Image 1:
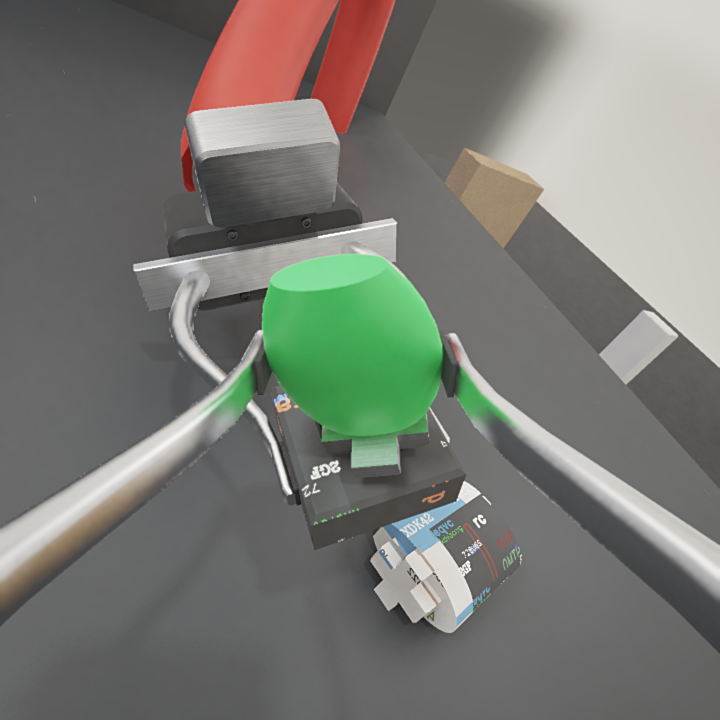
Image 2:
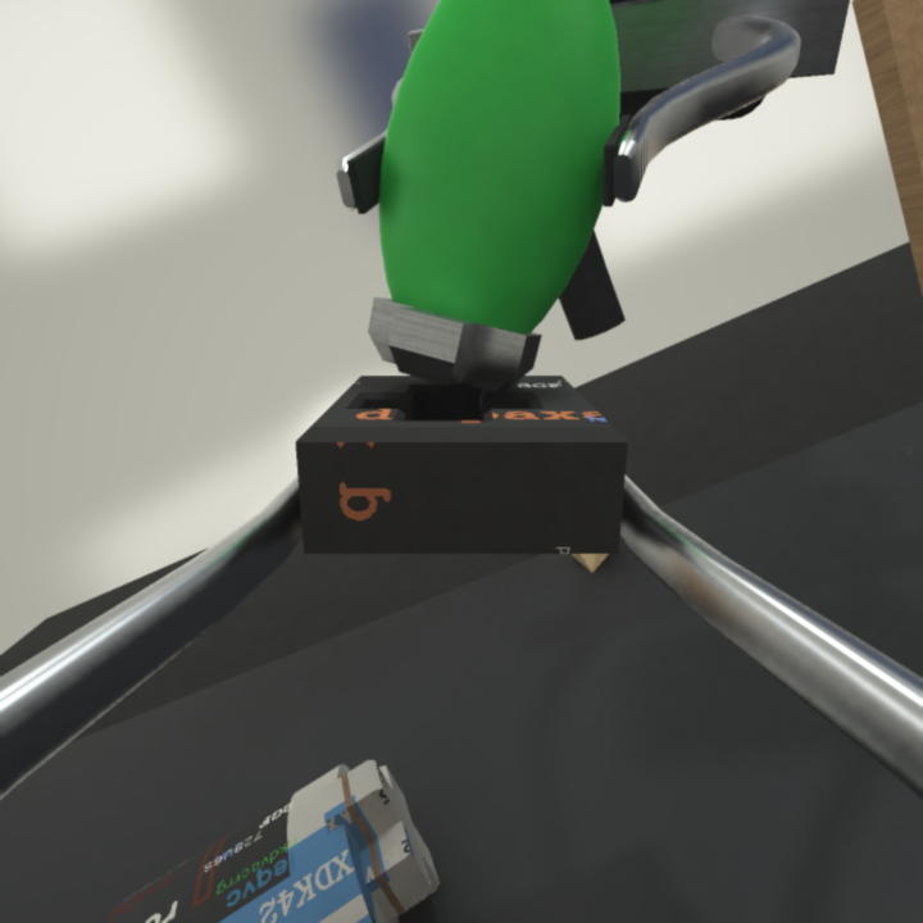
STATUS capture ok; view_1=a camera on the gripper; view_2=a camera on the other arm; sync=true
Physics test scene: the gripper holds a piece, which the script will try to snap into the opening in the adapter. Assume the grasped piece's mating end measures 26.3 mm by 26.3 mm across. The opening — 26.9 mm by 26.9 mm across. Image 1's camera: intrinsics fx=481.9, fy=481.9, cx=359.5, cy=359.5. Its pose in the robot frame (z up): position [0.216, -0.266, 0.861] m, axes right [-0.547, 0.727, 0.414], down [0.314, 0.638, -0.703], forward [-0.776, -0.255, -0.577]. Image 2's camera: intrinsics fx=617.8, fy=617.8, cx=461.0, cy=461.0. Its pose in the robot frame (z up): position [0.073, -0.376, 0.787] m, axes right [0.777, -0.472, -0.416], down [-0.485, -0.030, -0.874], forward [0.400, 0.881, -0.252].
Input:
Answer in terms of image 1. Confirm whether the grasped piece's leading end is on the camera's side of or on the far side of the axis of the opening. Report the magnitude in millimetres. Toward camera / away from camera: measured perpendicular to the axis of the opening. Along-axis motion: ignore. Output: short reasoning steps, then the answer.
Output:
Image 1: tip at (379, 436), opening at (366, 414)
Image 2: tip at (446, 374), opening at (445, 399)
Let g be the gap along the axis, d the offset away from image 1's camera, and s the offset to the right in image 1
s ≈ 4.1 mm
In image 1 it looks -5.8 mm out along the axis: 0.59 g + 0.81 d - 0.02 s = -5.8
In image 2 it looks 4.3 mm out along the axis: 0.98 g - 0.17 d + 0.08 s = 4.3
Solving: g = 2.5 mm, d = -8.9 mm
=> Camera's side, 8.9 mm

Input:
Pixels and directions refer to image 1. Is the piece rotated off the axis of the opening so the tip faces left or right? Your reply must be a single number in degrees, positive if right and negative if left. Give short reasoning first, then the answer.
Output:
Tip at (379, 436)
50 mm back along its center line: (338, 306)
If it were straight, that would be at (393, 290)
The difference has a component of 52.5 px left
At about 5.3 px/mm, that's 52.5 / 5.3 = 9.9 mm
Its back end leans asin(9.9 / 50) = 11° that way, so its tip points right
=> 11

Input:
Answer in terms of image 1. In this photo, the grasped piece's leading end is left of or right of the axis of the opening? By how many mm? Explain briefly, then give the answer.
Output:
Tip at (379, 436), opening at (366, 414)
Gap along the axis ≈ 2.5 mm
Pushed straight in, it lands at (379, 441)
Its miss has a component of 14.7 px right
Scale that way ≈ 3.61 px/mm
Offset = 14.7 / 3.61 = 4.1 mm
=> Right, 4.1 mm

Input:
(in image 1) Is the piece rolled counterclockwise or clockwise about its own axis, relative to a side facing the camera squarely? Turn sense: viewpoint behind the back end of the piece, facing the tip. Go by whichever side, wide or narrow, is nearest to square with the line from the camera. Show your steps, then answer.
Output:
Across its tip, its midline runs from (342, 440) to (417, 433)
Square to the camera, that would run from (343, 448) to (415, 425)
So it's rolled about 14° clockwise
=> Clockwise

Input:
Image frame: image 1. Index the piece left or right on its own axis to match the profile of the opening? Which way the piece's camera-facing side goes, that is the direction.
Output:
Right

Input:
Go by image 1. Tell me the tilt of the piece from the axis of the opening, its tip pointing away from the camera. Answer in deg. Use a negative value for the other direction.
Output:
5

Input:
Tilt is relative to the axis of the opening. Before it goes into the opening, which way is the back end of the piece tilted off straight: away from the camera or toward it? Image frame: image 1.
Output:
The back end is tilted 5° toward the camera.
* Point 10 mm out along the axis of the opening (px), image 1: (367, 392)
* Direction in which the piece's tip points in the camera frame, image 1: [0.18, 0.61, 0.77]
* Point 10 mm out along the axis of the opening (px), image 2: (445, 334)
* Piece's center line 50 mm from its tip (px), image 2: (517, 42)
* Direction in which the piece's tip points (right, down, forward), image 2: [-0.22, 0.93, 0.29]
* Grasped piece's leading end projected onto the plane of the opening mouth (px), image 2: (446, 388)
